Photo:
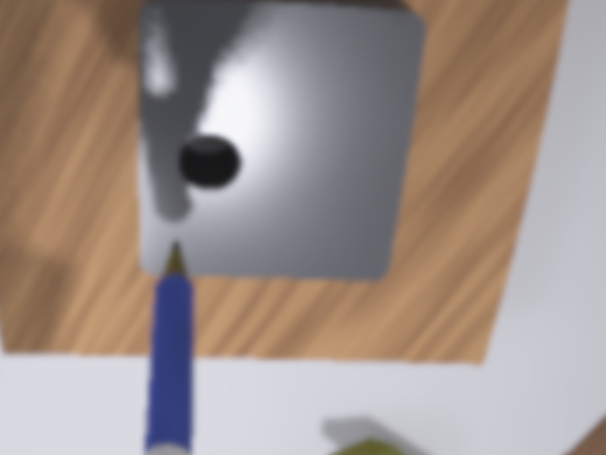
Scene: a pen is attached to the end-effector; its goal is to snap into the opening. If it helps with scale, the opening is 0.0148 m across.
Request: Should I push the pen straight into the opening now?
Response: No. Swing the pen's tail end 7° toward the viewer, pivoting on its leading end. Shift the pen 8 mm to the right and 17 mm toward the viewer. Then slide it straight in.
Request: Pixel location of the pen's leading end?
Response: x=176, y=240
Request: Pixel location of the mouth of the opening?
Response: x=210, y=162
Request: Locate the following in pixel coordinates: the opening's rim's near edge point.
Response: x=210, y=132
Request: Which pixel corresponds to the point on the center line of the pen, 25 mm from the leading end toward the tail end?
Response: x=173, y=311
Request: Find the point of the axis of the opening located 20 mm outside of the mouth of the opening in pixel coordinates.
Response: x=212, y=202
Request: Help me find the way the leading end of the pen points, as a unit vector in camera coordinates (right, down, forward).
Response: [0.02, -0.72, 0.70]
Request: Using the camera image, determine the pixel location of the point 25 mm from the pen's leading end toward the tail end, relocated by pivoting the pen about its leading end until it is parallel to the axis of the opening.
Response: x=175, y=300
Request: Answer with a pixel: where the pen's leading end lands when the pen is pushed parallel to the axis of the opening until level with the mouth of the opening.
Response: x=176, y=229
